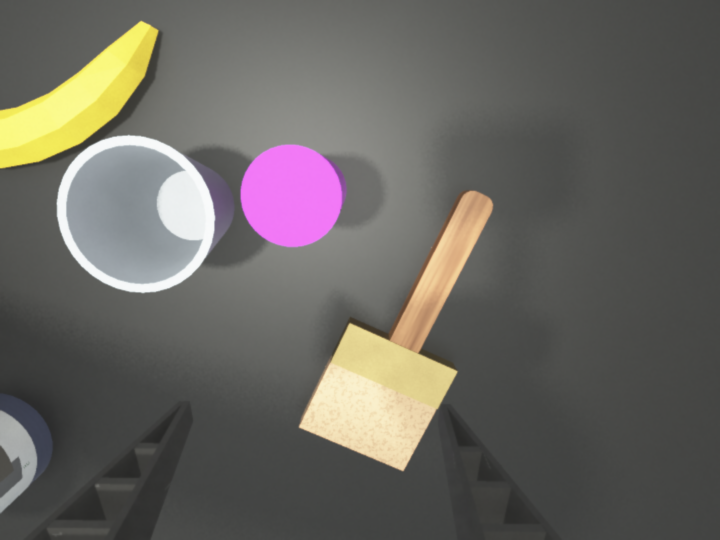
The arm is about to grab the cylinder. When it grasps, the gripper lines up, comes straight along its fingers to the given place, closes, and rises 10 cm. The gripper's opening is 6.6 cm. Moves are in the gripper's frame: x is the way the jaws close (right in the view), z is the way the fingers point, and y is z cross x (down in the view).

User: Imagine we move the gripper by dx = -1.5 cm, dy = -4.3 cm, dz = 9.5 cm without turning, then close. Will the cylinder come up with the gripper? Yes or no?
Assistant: Yes

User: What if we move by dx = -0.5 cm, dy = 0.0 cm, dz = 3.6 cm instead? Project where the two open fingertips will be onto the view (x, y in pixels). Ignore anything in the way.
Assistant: (208, 335) and (406, 337)
